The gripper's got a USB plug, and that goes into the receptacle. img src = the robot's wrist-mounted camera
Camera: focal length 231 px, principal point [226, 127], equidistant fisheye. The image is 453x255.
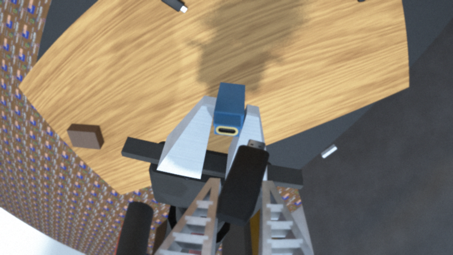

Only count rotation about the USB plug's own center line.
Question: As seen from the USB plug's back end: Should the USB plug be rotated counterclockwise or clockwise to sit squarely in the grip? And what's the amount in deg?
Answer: Counterclockwise, 3°

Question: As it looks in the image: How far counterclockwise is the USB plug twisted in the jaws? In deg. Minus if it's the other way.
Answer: -3
